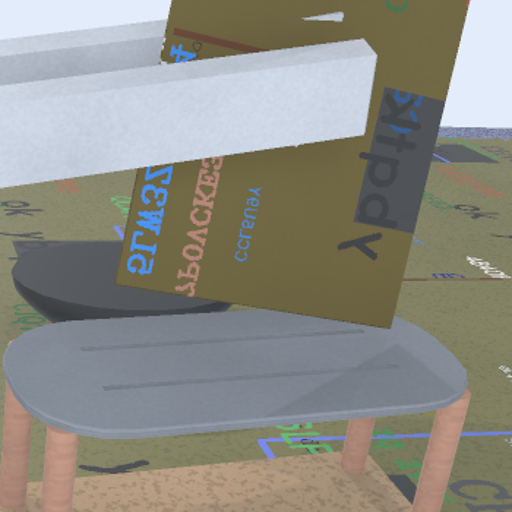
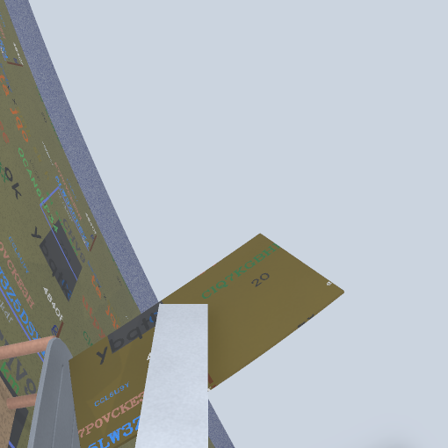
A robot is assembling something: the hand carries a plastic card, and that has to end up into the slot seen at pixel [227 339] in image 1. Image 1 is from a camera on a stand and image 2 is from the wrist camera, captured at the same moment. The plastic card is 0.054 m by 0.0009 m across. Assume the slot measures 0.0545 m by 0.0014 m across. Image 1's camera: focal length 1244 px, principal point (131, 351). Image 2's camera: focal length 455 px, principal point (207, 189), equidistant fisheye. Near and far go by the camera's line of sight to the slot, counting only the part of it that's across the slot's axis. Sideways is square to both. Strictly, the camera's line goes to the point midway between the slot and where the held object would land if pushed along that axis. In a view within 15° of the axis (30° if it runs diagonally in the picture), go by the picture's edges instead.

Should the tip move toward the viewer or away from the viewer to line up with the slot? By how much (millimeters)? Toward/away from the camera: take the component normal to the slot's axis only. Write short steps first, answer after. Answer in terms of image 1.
Image 1: tip at (258, 307), slot at (227, 339)
Image 2: tip at (74, 406), slot at (55, 419)
Let g be the gap along the axis, d the offset away from image 1's camera, and s the offset to the right in image 1
s ≈ 4.4 mm
In image 1 it looks 6.4 mm out along the axis: 0.89 g + 0.45 d = 6.4
In image 2 it looks -3.2 mm across the axis (down is positive): -0.95 d - 0.31 s = -3.2
Solving: g = 6.2 mm, d = 1.9 mm
Answer: Toward, 1.9 mm
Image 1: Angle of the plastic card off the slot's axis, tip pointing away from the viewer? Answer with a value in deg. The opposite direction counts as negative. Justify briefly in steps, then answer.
If it were straight, the plastic card would be seen about 65° from end-on
It's seen about 84° from end-on
Its rear end leans 84 - 65 = 19° away from the viewer, so its tip points toward the viewer
Answer: -19
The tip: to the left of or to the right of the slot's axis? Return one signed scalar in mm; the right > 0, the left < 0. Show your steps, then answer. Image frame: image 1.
Tip at (258, 307), slot at (227, 339)
Gap along the axis ≈ 6.2 mm
Pushed straight in, it lands at (252, 338)
Its miss has a component of 24.6 px to the right
Scale that way ≈ 5.64 px/mm
Offset = 24.6 / 5.64 = 4.4 mm
Answer: +4.4
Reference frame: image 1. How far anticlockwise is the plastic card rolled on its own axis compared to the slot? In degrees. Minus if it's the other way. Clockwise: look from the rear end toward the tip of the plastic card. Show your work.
Across its tip, its midline runs from (122, 285) to (382, 327)
Matched to the slot, that would run from (124, 286) to (379, 326)
So it's rolled about 2° clockwise
Answer: -2
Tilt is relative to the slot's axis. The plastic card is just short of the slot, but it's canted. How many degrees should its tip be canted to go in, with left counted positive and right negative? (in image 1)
-3°
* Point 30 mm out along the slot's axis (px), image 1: (252, 180)
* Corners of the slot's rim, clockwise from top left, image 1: (84, 347), (357, 329), (360, 332), (87, 351)
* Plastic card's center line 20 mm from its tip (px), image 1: (282, 195)
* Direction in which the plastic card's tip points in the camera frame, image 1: [-0.20, 0.97, 0.17]
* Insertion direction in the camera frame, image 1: [-0.10, 0.88, 0.47]
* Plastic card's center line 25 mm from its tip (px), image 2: (138, 367)
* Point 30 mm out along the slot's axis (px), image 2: (146, 401)
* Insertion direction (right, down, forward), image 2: [-0.96, 0.26, -0.08]
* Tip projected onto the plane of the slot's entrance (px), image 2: (57, 409)
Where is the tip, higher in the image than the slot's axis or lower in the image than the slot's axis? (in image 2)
Higher
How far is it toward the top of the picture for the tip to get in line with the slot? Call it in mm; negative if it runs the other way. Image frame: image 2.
-3.2
